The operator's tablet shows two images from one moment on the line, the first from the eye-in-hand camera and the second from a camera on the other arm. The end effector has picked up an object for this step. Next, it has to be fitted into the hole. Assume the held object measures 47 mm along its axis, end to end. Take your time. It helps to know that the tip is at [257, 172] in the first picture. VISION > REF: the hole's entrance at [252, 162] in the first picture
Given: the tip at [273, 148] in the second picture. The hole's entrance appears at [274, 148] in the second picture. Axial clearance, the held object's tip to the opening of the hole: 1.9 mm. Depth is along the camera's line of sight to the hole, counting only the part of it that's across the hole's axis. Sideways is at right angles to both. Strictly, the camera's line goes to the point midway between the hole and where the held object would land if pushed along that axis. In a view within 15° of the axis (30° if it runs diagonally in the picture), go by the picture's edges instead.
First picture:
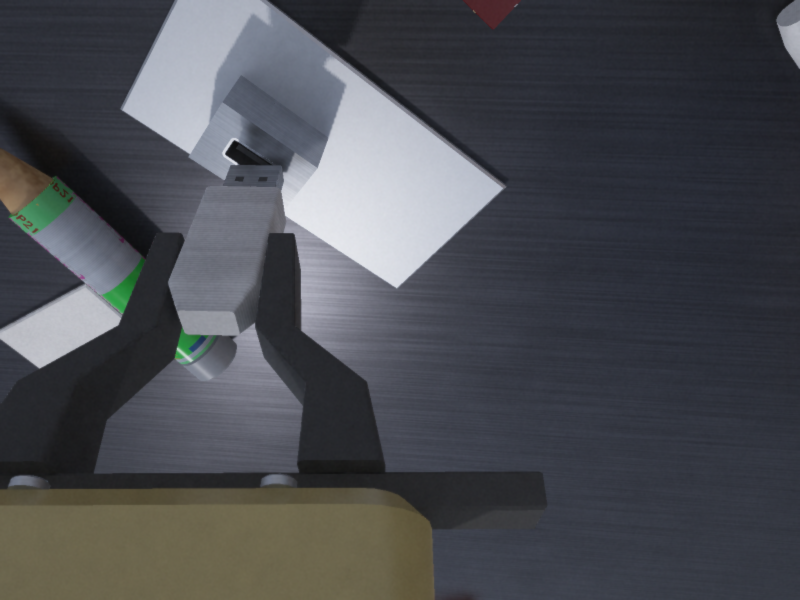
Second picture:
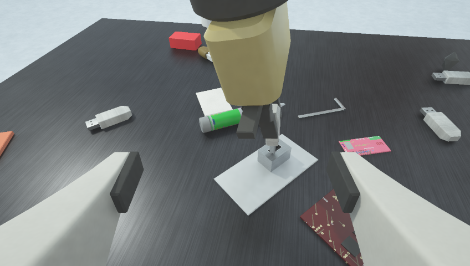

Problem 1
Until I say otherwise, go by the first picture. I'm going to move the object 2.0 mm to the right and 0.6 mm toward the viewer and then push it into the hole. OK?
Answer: Not yet. That move goes the wrong way. Swing the object's tail end 5° to the left and 2° toward the viewer, pivoting on its tip. Turn it 38° clockwise, as seen from its tail end. Shift the object 2.0 mm to the left and 0.6 mm toward the viewer. Then slide it straight in.

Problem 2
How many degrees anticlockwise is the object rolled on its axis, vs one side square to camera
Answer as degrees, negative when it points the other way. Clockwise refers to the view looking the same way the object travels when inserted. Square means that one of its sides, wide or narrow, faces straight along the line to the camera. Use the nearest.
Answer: 23
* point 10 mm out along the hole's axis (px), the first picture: [241, 185]
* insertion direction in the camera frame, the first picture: [0.09, -0.66, 0.75]
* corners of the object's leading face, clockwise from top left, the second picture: [271, 143], [276, 143], [274, 153], [269, 153]
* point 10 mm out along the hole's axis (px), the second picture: [275, 141]
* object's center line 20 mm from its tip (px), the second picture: [272, 132]
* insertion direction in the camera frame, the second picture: [0.03, 0.72, 0.69]
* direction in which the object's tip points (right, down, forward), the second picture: [0.11, 0.69, 0.71]
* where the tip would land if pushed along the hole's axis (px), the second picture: [272, 149]
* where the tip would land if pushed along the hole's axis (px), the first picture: [259, 168]
